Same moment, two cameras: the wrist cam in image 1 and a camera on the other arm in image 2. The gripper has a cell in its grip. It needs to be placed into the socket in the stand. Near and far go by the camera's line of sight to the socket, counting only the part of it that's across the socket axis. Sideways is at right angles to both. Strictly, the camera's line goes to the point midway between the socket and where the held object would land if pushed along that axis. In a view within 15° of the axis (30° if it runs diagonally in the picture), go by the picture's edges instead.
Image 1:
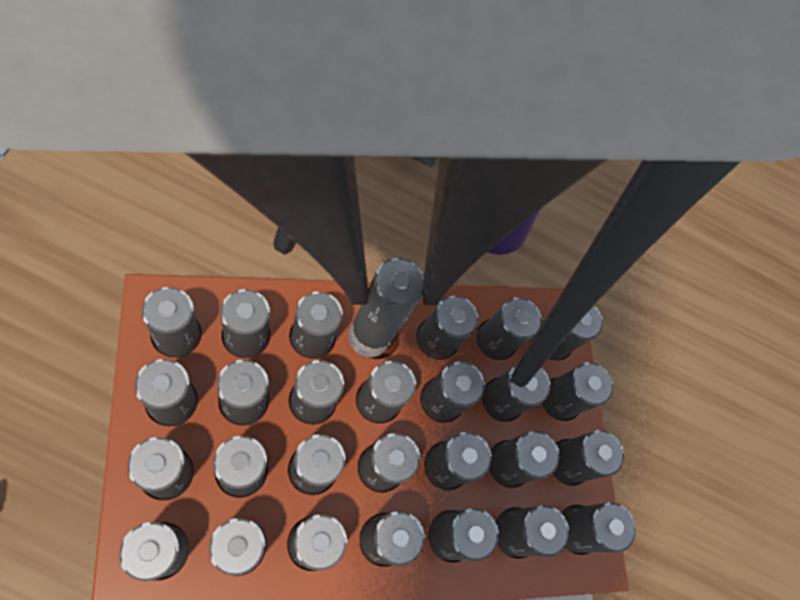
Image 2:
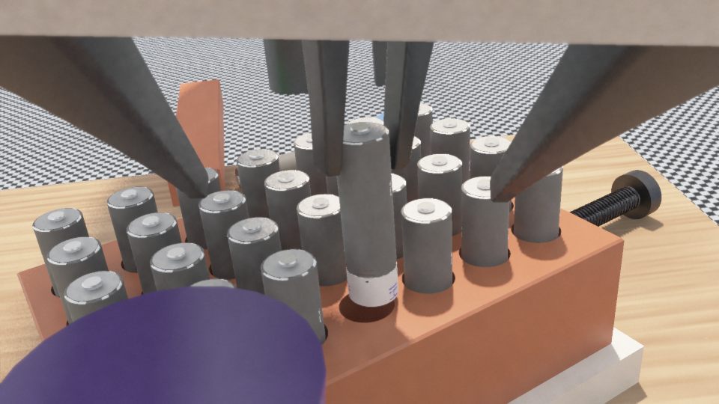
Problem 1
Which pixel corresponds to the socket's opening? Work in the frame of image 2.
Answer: [366, 305]
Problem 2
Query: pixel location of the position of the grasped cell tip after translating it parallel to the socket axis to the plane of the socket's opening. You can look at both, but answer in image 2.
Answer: [374, 299]
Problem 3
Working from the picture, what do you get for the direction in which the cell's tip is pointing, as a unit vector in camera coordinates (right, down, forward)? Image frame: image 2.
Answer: [0.08, 0.87, 0.48]
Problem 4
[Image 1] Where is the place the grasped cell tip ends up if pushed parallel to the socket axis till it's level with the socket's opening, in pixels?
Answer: [368, 339]
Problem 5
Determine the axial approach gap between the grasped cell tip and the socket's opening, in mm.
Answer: 3 mm
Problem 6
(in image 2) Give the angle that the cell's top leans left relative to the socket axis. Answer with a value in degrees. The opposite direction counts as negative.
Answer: 0
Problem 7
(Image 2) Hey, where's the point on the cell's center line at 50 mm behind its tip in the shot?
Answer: [360, 131]
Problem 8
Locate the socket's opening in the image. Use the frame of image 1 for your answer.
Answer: [377, 337]
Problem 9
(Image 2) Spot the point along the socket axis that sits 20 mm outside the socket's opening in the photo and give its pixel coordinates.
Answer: [361, 245]
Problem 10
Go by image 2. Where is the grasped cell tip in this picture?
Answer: [373, 292]
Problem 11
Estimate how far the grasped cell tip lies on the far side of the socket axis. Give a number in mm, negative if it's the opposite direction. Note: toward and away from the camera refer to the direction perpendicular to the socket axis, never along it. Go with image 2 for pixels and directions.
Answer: 2
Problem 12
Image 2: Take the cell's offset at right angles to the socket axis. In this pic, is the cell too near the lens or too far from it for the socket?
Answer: Too far
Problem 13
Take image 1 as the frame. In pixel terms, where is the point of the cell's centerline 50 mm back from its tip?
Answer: [400, 281]
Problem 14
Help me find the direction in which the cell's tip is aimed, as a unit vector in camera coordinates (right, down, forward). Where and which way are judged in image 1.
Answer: [-0.22, 0.34, 0.91]
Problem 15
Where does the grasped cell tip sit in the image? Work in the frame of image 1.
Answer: [369, 337]
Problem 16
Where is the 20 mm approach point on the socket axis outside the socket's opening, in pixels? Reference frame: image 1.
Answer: [387, 318]
